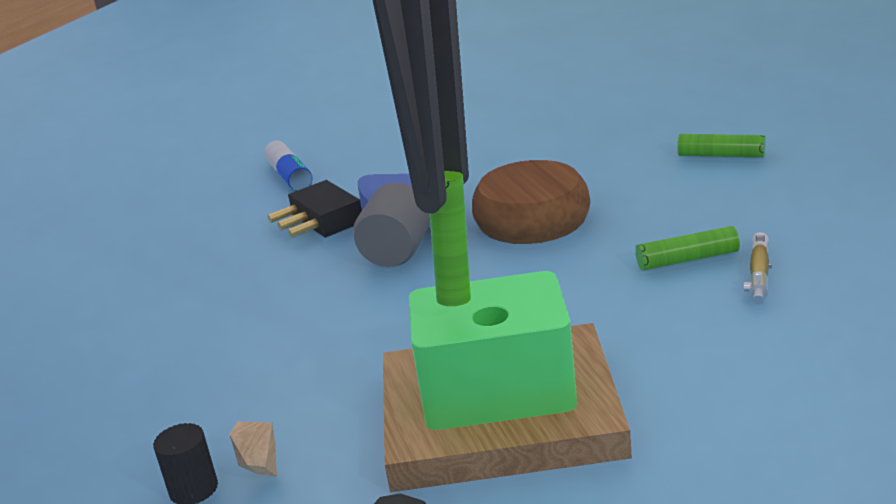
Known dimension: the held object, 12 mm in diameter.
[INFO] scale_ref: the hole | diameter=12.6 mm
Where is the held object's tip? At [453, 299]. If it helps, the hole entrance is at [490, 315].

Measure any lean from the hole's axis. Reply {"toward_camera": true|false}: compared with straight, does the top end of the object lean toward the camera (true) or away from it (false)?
{"toward_camera": false}
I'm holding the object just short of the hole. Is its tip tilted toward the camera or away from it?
Toward the camera.
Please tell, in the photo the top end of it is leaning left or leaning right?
right
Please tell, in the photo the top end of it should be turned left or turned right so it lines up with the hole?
left
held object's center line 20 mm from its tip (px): [449, 245]
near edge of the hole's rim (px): [491, 325]
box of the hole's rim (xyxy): [472, 305, 508, 325]
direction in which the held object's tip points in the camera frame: [0.07, 0.93, 0.37]
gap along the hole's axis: 8.6 mm
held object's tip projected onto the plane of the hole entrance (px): [456, 320]
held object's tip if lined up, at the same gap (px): [487, 294]
